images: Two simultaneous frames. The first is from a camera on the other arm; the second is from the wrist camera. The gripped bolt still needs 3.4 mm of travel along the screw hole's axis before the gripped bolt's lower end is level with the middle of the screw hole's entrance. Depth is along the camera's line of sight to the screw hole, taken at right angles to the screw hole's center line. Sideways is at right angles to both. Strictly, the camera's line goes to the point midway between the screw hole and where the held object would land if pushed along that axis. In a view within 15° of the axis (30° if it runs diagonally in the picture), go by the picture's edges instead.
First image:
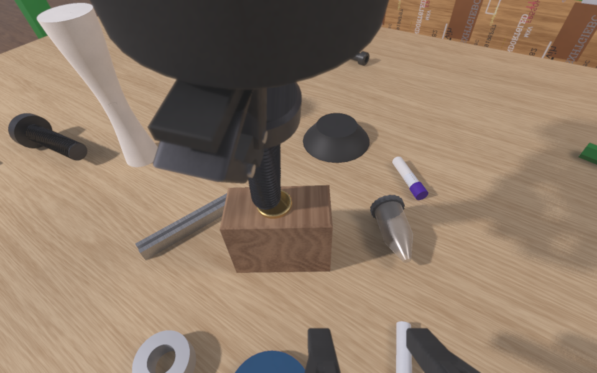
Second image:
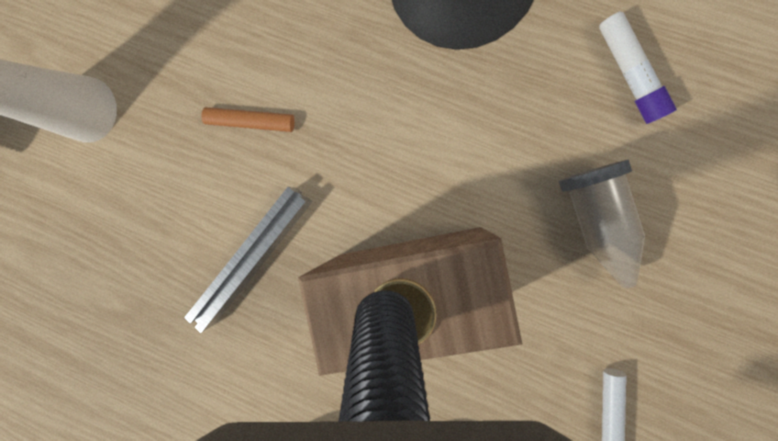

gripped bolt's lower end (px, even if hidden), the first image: [266, 197]
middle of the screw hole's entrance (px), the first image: [274, 201]
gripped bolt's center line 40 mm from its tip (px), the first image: [263, 163]
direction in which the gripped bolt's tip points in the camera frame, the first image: [-0.04, 0.49, 0.87]
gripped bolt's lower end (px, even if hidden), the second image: [384, 316]
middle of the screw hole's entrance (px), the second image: [400, 314]
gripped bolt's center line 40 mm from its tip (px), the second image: [384, 401]
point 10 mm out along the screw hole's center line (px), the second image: [397, 324]
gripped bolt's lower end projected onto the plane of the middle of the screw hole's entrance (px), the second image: [385, 313]
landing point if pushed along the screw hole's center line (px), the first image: [266, 200]
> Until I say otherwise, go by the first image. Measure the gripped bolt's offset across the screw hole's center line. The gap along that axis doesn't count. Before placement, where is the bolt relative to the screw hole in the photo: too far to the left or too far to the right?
It's too far to the left.
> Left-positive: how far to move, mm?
-4.6 mm
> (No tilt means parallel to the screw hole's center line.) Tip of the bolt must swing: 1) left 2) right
2
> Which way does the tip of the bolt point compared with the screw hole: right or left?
Left
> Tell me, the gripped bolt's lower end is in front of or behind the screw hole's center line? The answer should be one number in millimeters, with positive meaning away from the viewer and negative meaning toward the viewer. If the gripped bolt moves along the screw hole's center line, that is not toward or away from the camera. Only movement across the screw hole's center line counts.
2.4
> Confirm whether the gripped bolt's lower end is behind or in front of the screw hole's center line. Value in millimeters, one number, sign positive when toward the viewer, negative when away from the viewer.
-2.4
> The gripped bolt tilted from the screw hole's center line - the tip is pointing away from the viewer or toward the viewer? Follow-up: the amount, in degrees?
away, 14 degrees
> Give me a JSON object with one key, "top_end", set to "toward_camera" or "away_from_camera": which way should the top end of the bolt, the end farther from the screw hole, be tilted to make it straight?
{"top_end": "away_from_camera"}
